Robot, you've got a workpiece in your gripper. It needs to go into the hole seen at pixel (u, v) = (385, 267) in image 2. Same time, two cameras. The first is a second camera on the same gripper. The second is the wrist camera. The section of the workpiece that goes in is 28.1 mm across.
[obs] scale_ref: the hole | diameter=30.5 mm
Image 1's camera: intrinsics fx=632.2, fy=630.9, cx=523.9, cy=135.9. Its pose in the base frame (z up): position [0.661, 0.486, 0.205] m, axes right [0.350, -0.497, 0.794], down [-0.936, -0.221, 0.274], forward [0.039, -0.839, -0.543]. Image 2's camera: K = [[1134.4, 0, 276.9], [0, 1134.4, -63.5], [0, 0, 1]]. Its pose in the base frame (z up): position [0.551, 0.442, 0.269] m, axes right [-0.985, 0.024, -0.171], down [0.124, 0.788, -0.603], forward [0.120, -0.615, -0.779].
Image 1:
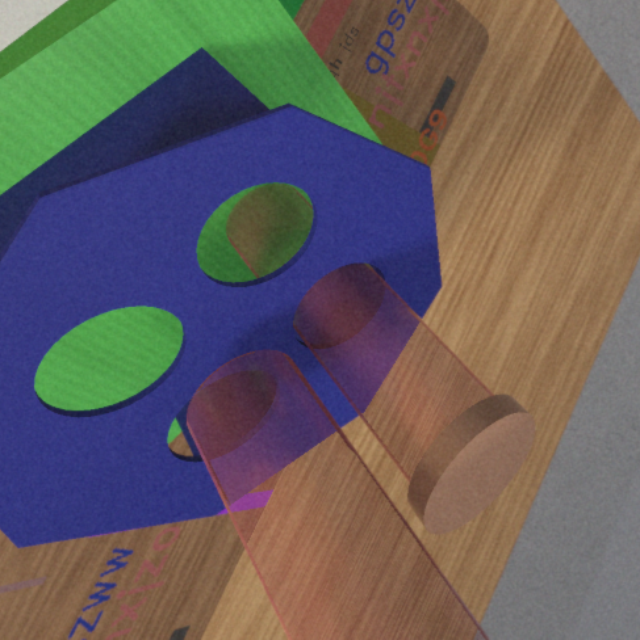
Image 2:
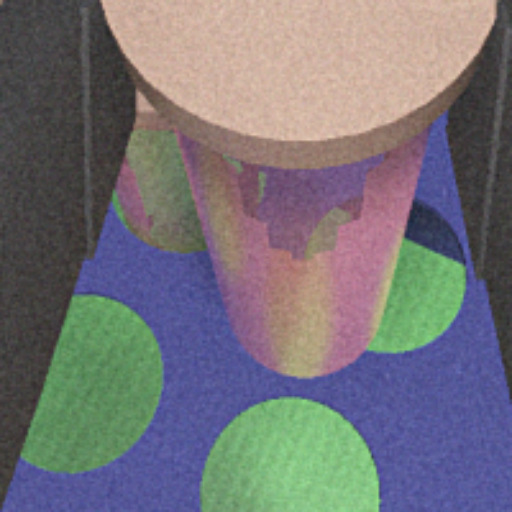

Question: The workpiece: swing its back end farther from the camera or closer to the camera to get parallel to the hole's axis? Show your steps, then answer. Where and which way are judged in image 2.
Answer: Tip at (304, 293)
50 mm back along its center line: (303, 208)
If it were straight, that would be at (315, 194)
The difference has a component of 16.8 px closer to the camera
At about 6.98 px/mm, that's 16.8 / 6.98 = 2.4 mm
Its back end leans asin(2.4 / 50) = 3° that way, so its tip points farther from the camera
Answer: Farther
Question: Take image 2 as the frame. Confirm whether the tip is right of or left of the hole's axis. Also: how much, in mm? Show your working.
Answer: Tip at (304, 293), hole at (385, 267)
Gap along the axis ≈ 9.9 mm
Pushed straight in, it lands at (303, 308)
Its miss has a component of 72.0 px left
Scale that way ≈ 5.45 px/mm
Offset = 72.0 / 5.45 = 13.2 mm
Answer: 13.2 mm left
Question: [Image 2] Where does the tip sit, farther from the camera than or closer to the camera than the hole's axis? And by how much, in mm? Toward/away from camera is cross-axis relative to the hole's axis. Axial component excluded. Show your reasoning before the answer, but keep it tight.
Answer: Image 2: tip at (304, 293), hole at (385, 267)
Image 1: tip at (243, 393), hole at (227, 415)
Let g be the gap along the axis, d the offset away from image 2's camera, and s the offset to the right in image 2
s ≈ -13.2 mm
In image 2 it looks -8.7 mm out along the axis: 0.3 g + 0.95 d + 0.09 s = -8.7
In image 1 it looks -2.5 mm out along the axis: 0.78 g + 0.54 d + 0.33 s = -2.5
Solving: g = 10.1 mm, d = -11.1 mm
Answer: 11.1 mm closer
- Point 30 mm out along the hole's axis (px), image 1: (272, 497)
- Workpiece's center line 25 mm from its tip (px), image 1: (283, 461)
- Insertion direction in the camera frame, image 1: [-0.67, -0.41, 0.62]
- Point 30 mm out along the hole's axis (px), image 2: (401, 214)
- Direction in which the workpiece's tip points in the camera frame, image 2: [0.02, 0.51, 0.86]
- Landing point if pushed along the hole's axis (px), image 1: (228, 369)
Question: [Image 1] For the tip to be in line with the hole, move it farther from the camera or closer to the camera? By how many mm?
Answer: 16.2 mm farther
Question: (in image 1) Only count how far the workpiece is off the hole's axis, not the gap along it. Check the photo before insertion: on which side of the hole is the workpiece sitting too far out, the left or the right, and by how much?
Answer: The right, 5.8 mm
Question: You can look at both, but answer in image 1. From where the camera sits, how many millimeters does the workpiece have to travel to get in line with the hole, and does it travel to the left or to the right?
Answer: 5.8 mm, to the left
